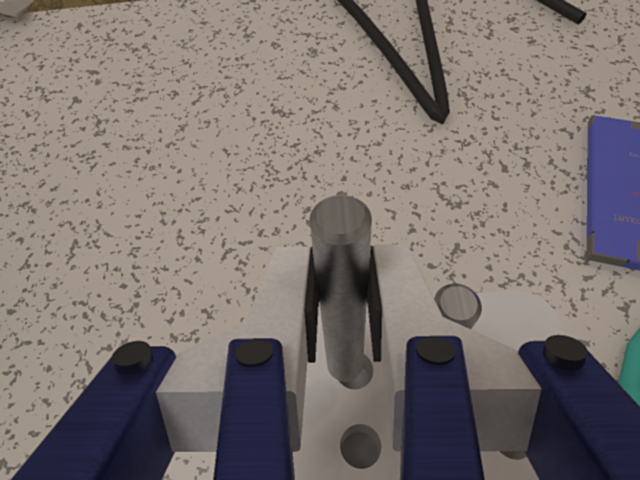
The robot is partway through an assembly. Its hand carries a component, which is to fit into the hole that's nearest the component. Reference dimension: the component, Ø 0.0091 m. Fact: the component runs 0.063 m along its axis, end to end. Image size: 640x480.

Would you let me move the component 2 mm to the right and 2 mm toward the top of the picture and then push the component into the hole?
Not yet. Tilt the component's top 5 deg toward the bottom of the picture, pivoting on its bottom. Then make that move, and guide it straight in.
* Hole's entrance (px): (354, 369)
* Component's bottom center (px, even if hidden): (344, 365)
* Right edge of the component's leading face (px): (358, 364)
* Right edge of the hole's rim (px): (373, 369)
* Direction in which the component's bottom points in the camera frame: [0.05, 0.57, 0.82]
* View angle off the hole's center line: 14 deg
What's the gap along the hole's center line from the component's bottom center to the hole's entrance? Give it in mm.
Unclear when looking along the axis: about 7 to 21 mm. A look from the side would settle it.
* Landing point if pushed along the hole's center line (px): (345, 376)
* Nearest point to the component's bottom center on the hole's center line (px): (354, 358)
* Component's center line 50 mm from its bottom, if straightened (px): (343, 285)
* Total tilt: 5 deg
